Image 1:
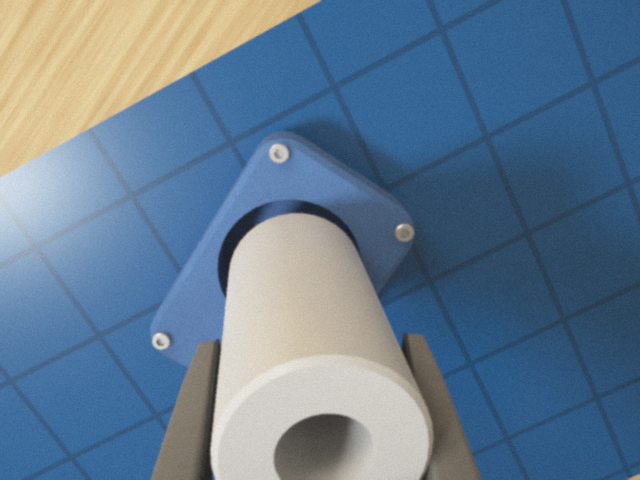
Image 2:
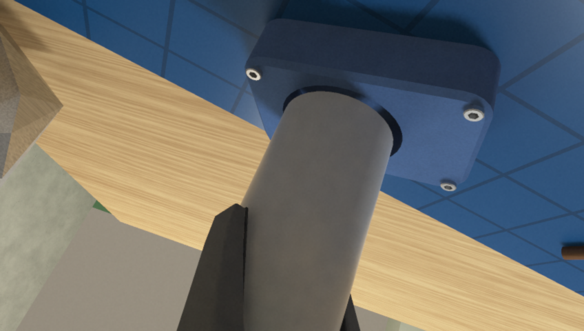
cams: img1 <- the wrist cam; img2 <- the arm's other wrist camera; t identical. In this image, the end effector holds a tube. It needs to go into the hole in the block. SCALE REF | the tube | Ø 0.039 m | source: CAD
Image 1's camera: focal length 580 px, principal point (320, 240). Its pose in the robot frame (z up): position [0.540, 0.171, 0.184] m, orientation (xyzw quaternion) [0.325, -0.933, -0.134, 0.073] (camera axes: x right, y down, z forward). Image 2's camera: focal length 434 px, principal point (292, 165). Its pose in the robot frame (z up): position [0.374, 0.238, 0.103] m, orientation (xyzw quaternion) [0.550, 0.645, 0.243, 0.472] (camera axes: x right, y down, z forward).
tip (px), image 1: (295, 276)
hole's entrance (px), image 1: (290, 270)
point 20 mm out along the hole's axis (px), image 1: (290, 295)
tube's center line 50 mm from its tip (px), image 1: (311, 370)
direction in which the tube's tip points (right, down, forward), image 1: [-0.10, -0.35, 0.93]
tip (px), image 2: (336, 132)
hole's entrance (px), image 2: (340, 127)
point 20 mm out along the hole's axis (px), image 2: (322, 175)
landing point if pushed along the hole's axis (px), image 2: (339, 124)
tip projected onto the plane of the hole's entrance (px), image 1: (295, 272)
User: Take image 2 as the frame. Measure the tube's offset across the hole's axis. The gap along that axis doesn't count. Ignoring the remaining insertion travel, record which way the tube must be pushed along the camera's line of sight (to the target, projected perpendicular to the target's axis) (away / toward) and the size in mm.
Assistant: Away, 1.6 mm
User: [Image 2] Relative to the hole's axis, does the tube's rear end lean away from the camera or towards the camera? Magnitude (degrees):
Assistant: towards, 4°
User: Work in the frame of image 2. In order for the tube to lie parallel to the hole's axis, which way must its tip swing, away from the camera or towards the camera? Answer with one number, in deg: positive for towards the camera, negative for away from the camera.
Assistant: 4
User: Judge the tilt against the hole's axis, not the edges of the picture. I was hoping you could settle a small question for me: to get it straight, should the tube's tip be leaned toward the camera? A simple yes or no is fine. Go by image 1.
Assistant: No
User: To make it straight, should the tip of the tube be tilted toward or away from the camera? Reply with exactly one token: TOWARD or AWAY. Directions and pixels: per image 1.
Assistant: AWAY
